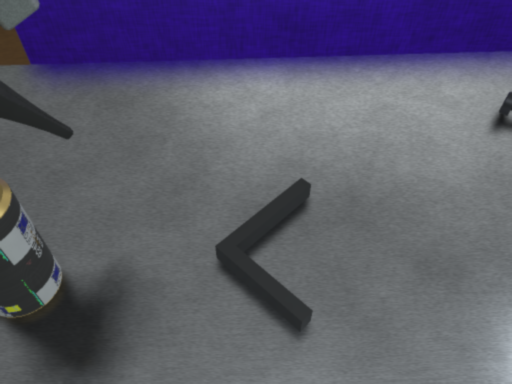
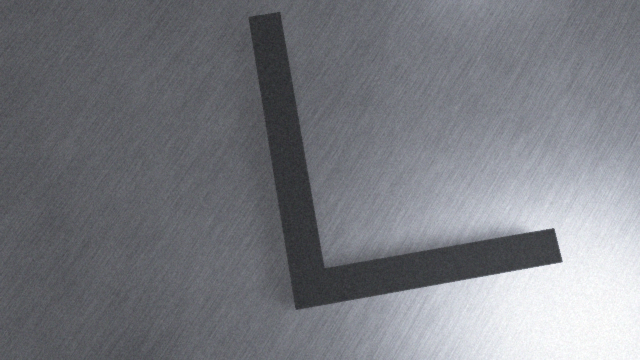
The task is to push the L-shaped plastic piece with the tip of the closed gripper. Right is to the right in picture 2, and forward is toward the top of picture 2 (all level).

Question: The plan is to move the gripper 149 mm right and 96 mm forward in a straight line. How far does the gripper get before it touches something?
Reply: All the way
